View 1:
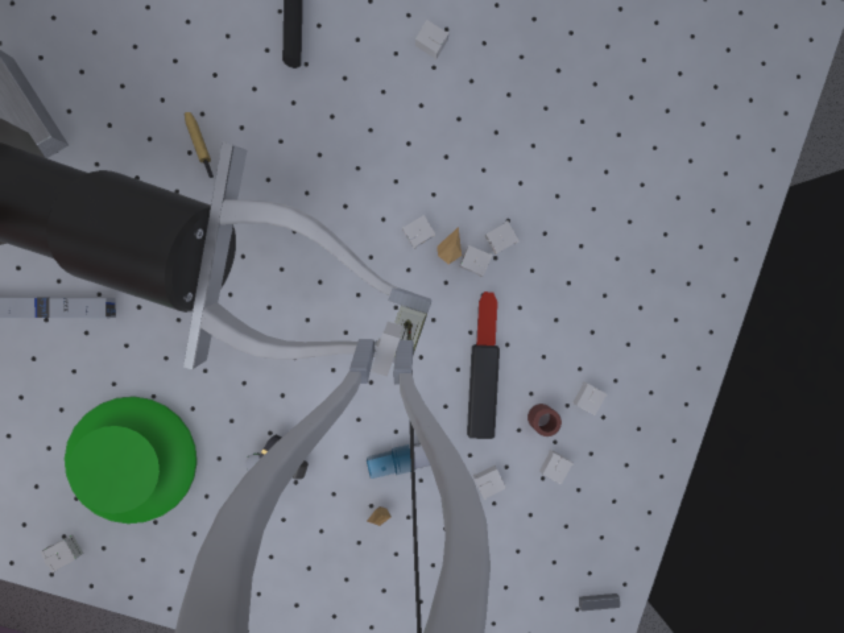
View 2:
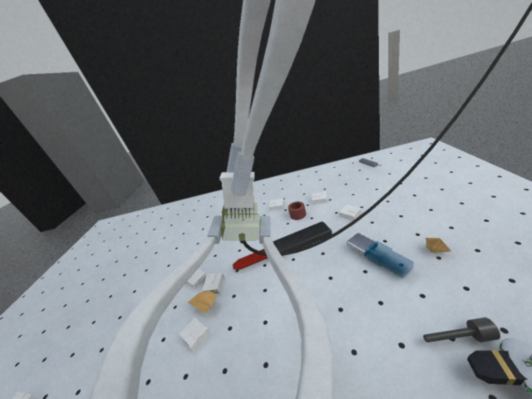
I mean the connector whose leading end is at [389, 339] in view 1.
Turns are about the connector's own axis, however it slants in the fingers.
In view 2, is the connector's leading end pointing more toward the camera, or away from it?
away
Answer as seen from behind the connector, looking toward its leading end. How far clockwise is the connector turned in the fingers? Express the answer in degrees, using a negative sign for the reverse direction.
17
